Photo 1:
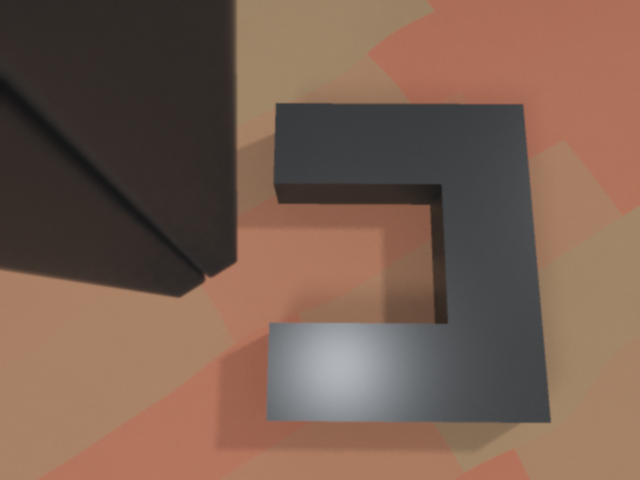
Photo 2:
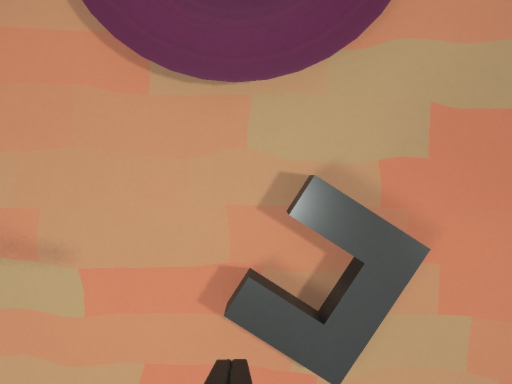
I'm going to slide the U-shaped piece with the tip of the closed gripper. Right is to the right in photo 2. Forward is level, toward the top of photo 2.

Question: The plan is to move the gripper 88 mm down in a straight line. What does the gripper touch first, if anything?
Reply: Nothing
